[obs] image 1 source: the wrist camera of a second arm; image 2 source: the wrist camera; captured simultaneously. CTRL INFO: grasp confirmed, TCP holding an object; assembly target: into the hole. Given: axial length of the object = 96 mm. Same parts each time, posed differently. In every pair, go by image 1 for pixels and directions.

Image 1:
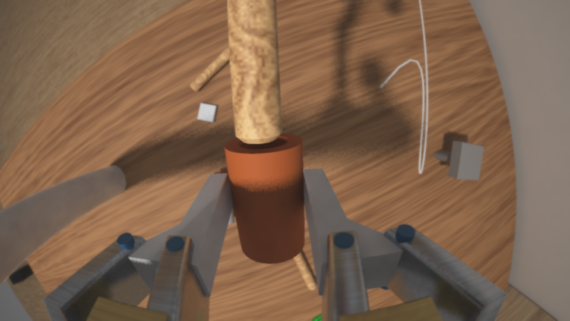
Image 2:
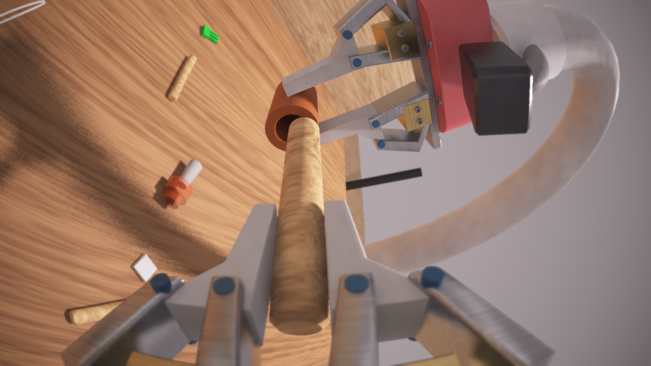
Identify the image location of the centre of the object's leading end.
(259, 139)
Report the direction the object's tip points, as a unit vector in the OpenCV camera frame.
[0.04, 0.94, 0.34]

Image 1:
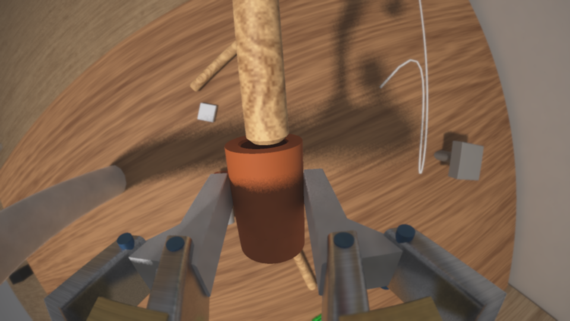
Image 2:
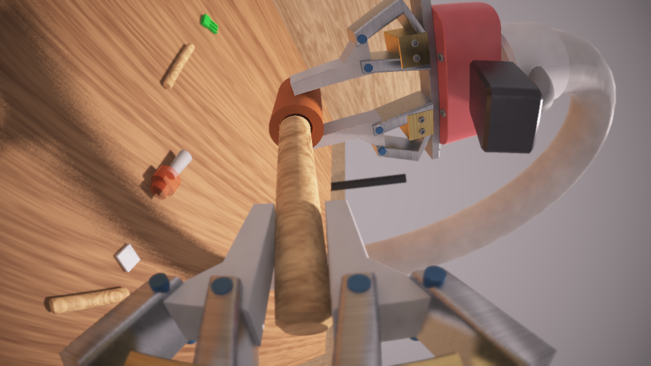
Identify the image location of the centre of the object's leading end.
(268, 139)
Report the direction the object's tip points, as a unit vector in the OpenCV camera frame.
[0.07, 0.92, 0.39]

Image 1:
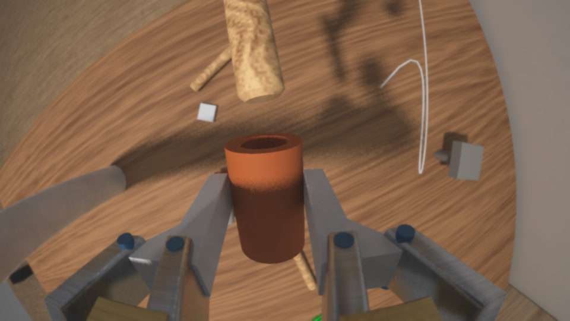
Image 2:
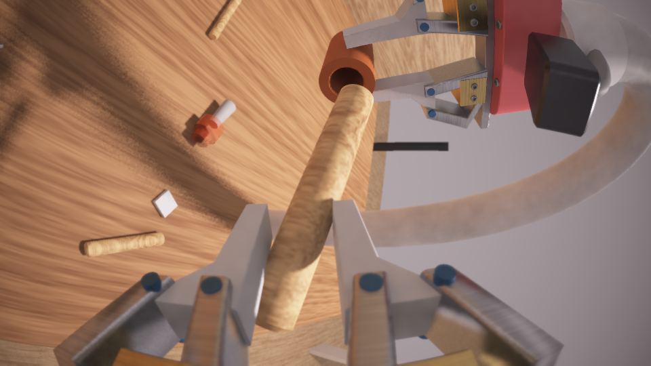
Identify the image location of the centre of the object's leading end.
(262, 99)
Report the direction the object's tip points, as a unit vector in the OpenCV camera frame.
[0.19, 0.98, 0.08]

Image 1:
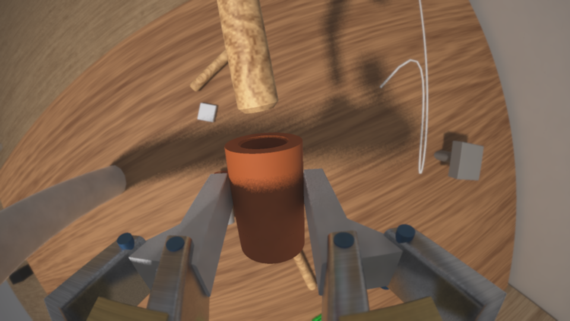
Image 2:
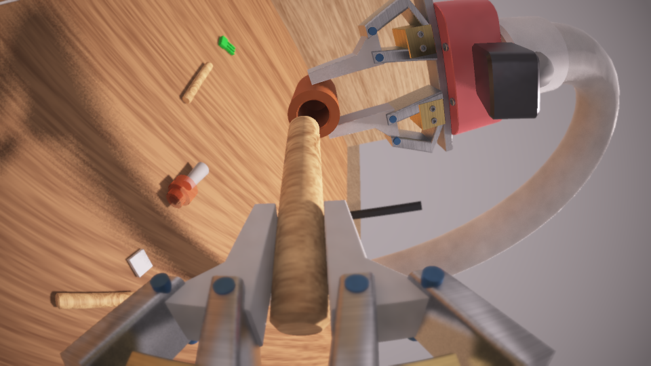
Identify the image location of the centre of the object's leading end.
(259, 109)
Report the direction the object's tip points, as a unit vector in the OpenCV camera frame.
[0.18, 0.92, 0.34]

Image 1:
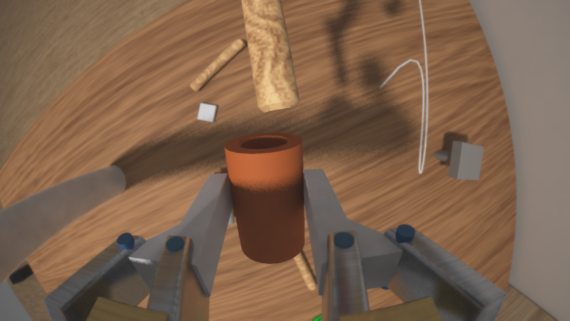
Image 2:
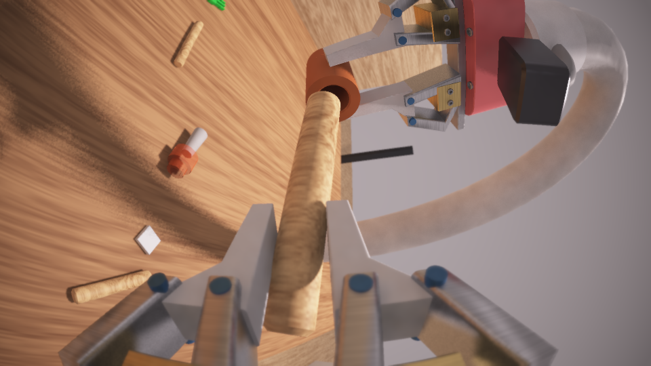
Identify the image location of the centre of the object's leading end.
(279, 110)
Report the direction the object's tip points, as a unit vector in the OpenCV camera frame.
[0.16, 0.98, 0.15]

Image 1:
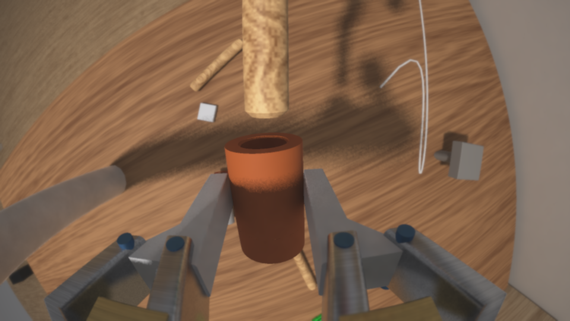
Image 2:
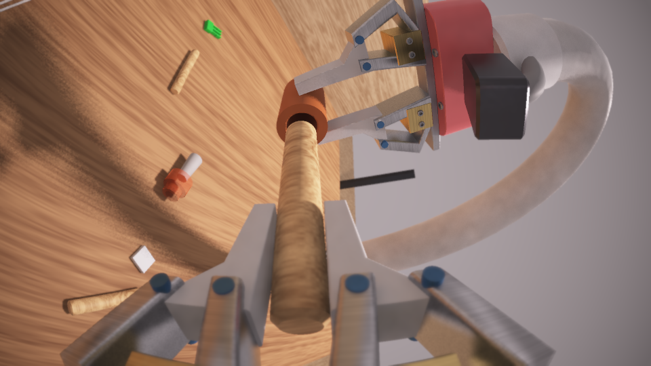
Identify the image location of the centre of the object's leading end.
(267, 115)
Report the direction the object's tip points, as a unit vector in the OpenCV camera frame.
[0.01, 0.93, 0.37]
